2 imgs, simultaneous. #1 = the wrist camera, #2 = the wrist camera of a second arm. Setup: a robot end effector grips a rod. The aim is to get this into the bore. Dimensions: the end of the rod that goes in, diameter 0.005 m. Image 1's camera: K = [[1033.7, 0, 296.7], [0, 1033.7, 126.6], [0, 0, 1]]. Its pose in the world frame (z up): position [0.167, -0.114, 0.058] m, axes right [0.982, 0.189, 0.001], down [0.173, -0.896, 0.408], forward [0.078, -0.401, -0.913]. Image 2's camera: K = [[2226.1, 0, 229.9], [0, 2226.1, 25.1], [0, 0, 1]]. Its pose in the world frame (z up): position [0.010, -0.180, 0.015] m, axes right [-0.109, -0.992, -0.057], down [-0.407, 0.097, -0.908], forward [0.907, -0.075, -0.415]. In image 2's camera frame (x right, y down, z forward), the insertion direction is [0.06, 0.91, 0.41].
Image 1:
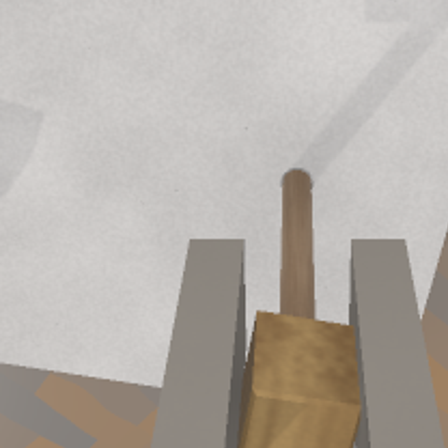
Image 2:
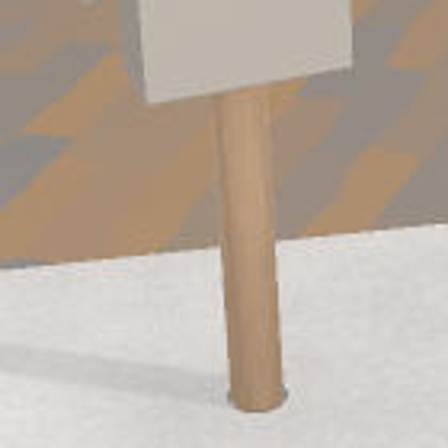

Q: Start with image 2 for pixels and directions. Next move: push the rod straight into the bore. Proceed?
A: Yes. It's lined up and straight, so slide it straight in.
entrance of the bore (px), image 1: [297, 182]
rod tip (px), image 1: [297, 182]
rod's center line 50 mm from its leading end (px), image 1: [297, 360]
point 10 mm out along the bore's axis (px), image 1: [297, 210]
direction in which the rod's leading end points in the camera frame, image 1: [0.00, -0.41, 0.91]
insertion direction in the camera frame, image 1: [0.00, -0.41, 0.91]
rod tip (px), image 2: [257, 394]
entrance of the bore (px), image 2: [257, 395]
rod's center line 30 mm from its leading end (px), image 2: [239, 105]
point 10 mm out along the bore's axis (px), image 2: [251, 303]
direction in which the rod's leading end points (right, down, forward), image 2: [0.06, 0.91, 0.41]
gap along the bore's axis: 0.2 mm
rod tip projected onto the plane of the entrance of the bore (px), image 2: [257, 395]
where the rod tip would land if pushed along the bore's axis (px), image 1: [297, 182]
